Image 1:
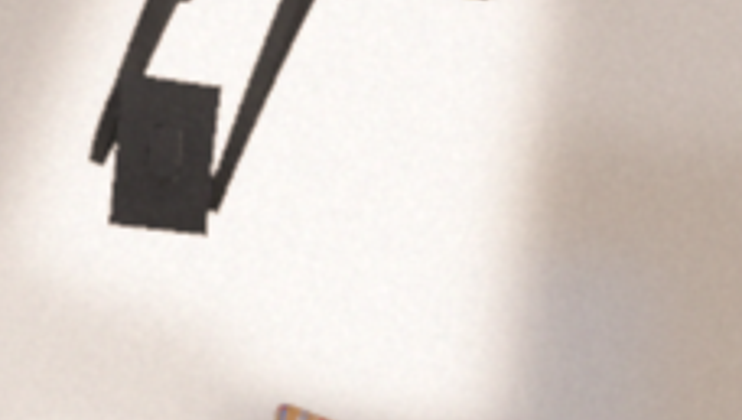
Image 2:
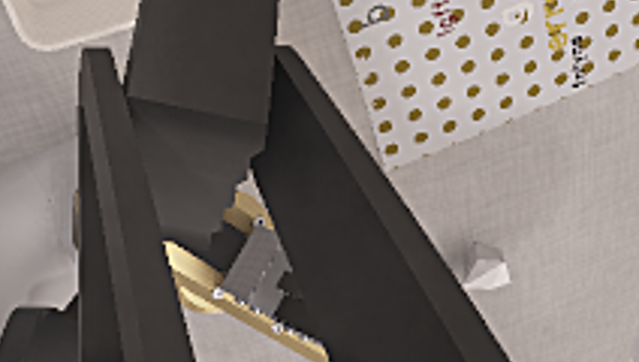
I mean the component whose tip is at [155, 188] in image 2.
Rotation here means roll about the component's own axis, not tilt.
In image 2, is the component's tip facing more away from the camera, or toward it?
Away

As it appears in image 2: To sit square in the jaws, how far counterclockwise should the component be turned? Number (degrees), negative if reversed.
15

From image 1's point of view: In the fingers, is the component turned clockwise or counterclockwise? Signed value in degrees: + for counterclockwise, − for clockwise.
15

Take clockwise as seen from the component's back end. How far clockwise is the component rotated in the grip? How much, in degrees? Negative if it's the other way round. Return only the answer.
15

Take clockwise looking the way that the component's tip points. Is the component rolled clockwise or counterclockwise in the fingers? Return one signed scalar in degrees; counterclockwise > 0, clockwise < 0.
-15
